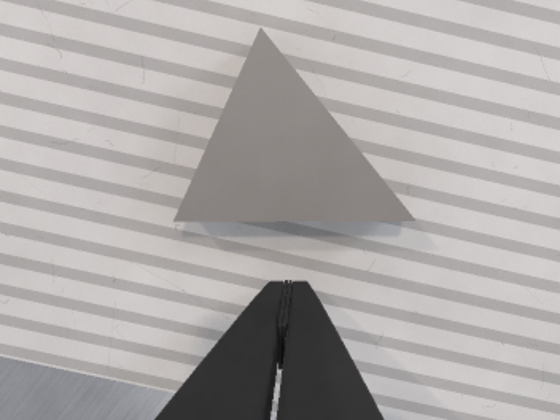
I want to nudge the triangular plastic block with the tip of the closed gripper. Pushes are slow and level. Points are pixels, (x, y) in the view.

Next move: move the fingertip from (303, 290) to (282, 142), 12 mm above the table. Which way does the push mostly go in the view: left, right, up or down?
up

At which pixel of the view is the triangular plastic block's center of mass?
(285, 155)

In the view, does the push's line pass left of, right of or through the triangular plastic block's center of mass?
Through it

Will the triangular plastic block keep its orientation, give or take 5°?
Yes
